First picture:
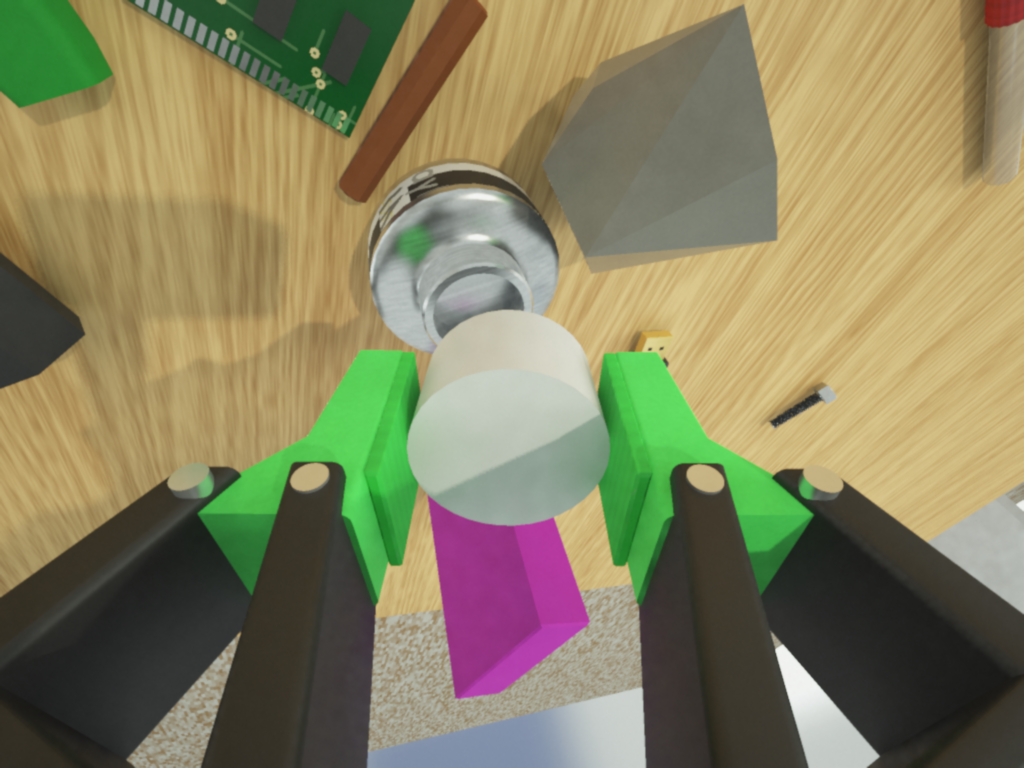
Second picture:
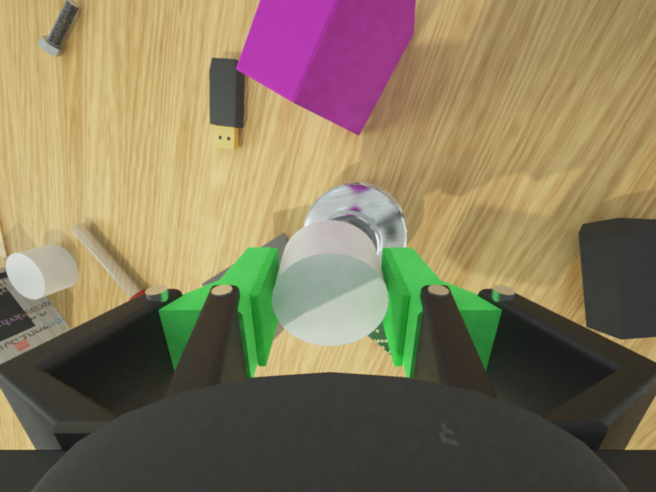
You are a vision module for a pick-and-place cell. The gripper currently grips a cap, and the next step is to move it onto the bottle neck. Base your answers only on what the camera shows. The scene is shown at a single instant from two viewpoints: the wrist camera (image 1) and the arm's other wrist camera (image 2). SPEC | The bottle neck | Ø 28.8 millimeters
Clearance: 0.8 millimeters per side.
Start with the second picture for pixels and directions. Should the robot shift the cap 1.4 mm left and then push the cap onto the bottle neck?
No. That move goes the wrong way. Tilt the cap's rear end 14° left and 12° up in the image, pivoting on its leading end. Move the cap 1.4 mm right. Then guide it straight on.
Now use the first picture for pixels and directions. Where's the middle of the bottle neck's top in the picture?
(479, 314)
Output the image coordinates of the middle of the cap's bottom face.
(509, 385)
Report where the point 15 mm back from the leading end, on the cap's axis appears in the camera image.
(509, 427)
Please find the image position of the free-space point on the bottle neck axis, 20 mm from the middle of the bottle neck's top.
(496, 365)
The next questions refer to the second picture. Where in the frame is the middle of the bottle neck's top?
(347, 245)
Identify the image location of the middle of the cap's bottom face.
(330, 263)
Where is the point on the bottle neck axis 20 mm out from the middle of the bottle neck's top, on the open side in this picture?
(337, 259)
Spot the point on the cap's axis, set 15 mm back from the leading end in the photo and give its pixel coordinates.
(330, 287)
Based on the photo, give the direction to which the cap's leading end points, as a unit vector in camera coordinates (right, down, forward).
[0.00, -0.48, 0.88]
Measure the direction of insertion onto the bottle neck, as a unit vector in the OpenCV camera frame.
[0.24, -0.27, 0.93]
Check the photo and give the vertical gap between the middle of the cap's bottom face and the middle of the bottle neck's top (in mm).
26.4 mm
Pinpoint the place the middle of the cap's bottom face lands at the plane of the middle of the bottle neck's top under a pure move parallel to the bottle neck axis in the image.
(344, 244)
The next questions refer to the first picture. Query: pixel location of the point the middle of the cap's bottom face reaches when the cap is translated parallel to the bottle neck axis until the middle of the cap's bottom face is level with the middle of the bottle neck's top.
(484, 315)
